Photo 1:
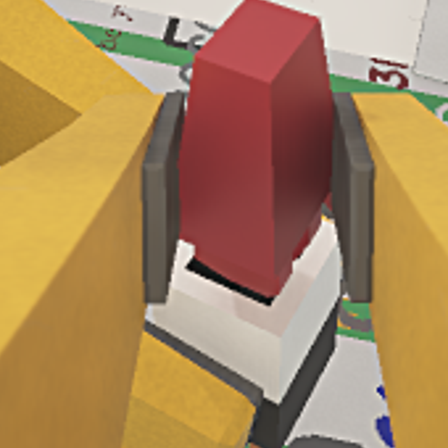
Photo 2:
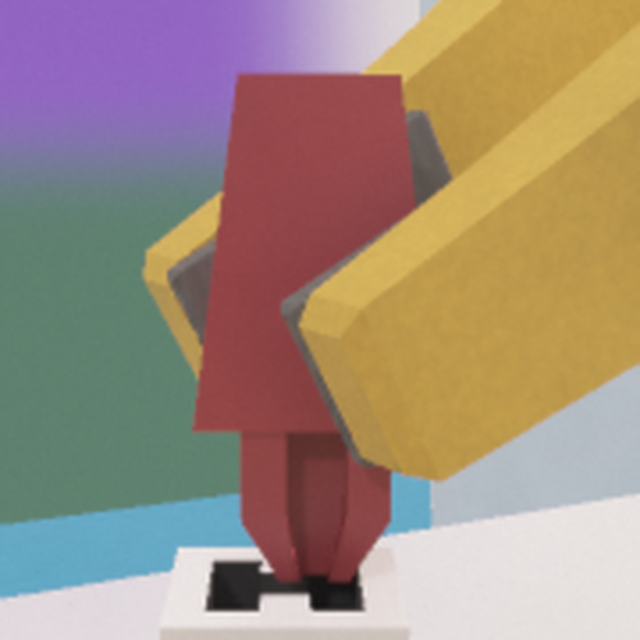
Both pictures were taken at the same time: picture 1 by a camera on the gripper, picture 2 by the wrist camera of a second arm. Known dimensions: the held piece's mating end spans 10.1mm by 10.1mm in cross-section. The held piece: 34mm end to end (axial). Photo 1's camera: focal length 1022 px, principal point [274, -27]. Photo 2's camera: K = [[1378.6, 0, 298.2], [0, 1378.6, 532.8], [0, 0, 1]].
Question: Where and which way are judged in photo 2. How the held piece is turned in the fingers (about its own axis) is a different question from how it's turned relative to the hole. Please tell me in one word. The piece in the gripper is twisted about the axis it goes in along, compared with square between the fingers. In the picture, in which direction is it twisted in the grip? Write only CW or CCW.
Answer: CW
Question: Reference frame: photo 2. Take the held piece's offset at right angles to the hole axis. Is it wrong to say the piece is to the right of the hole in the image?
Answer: No
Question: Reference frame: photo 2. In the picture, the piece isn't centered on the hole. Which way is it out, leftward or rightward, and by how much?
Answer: Rightward, 2.0 mm
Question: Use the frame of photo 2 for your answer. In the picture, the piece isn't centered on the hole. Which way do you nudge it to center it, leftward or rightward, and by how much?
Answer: Leftward, 2.0 mm
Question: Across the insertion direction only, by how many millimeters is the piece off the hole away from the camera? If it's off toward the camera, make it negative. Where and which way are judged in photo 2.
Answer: +2.3 mm
